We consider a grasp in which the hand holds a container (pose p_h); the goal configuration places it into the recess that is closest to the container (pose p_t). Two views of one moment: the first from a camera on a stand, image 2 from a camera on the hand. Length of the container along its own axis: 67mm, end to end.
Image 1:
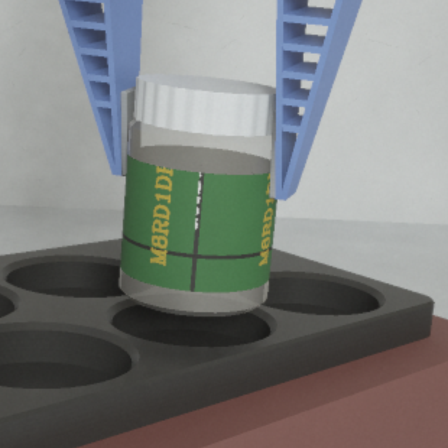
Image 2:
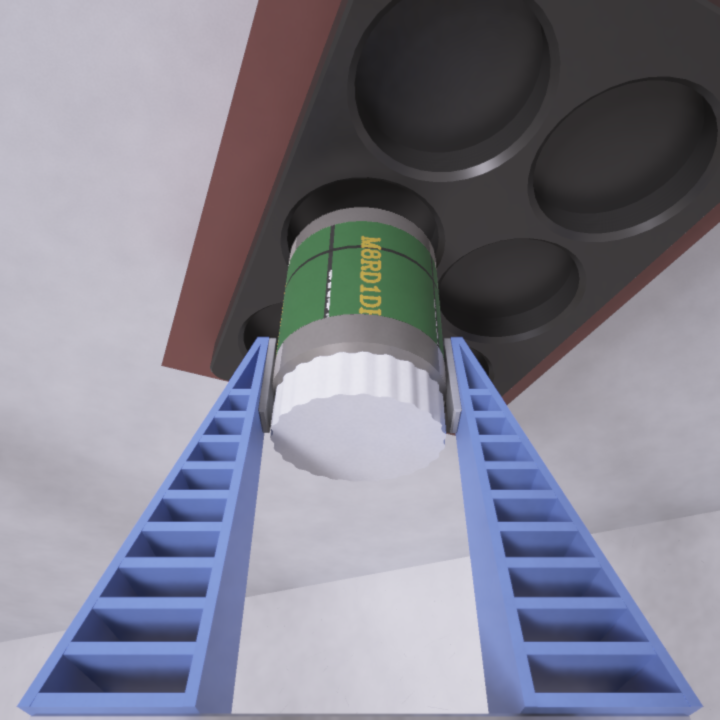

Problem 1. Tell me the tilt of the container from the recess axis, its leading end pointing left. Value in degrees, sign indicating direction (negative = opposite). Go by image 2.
-0.8
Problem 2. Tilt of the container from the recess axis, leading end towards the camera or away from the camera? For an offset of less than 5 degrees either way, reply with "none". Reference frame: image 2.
none
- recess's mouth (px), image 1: (192, 318)
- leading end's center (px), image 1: (193, 295)
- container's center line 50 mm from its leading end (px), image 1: (206, 139)
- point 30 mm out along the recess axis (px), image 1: (198, 227)
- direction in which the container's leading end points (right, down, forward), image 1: [-0.11, 0.96, 0.28]
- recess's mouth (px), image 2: (362, 247)
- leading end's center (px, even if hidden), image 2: (362, 262)
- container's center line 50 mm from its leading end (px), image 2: (359, 388)
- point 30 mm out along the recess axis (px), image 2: (362, 314)
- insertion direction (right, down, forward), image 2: [0.01, -0.79, 0.61]
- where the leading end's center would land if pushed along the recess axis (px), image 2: (362, 246)
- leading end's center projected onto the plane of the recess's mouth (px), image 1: (191, 319)
